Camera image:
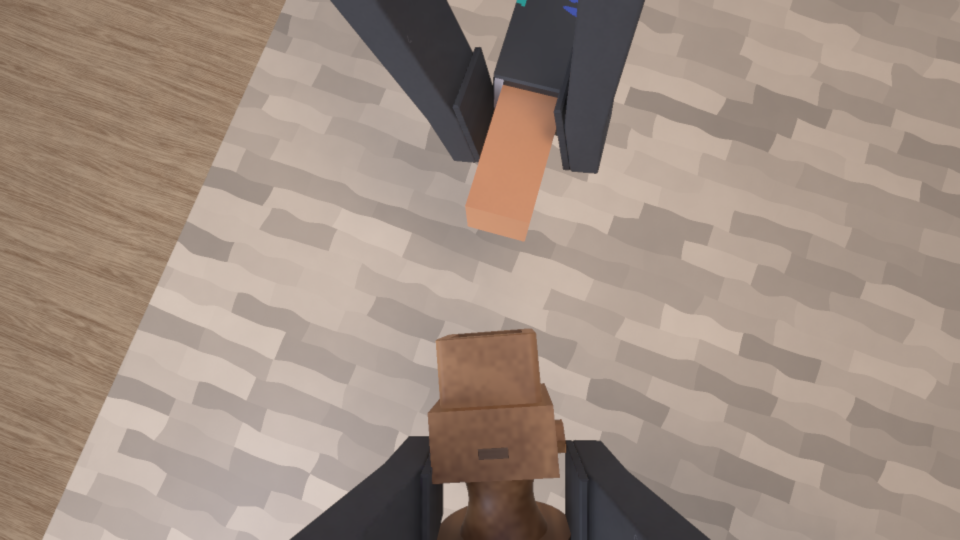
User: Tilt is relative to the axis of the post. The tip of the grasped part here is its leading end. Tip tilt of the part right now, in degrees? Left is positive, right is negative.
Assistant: +21°
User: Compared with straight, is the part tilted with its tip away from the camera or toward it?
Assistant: It's tilted with its tip toward the camera.
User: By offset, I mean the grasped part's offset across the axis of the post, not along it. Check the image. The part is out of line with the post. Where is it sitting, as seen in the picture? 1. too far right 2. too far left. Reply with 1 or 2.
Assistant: 1
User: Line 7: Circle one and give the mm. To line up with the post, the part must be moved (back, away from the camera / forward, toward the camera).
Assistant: Back, away from the camera, 2.2 mm
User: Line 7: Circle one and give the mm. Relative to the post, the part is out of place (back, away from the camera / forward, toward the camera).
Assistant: Forward, toward the camera, 2.2 mm
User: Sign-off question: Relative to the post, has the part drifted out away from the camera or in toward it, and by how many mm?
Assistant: In toward the camera, 2.2 mm
